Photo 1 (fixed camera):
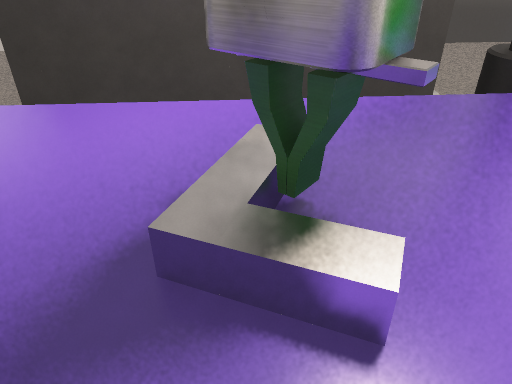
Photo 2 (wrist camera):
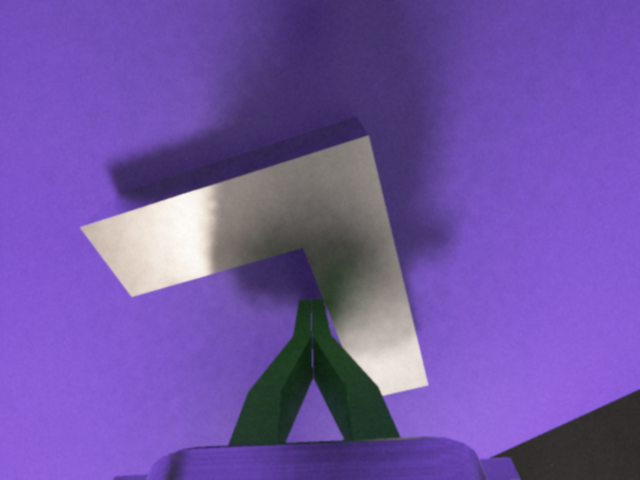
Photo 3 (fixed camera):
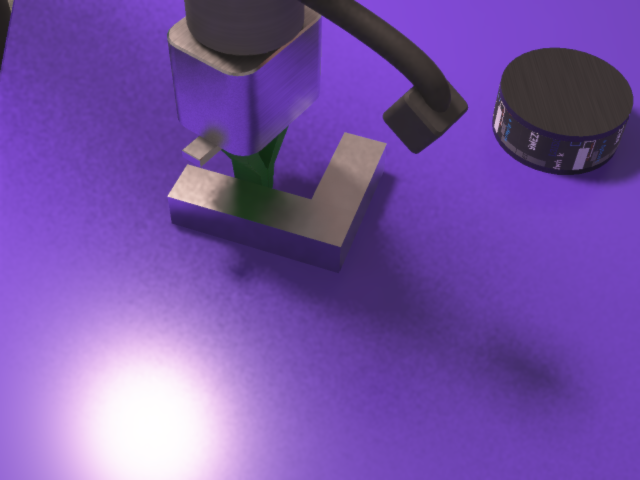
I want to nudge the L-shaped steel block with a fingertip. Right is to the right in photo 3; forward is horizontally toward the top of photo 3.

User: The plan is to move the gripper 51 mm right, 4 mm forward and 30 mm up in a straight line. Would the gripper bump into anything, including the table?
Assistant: No.
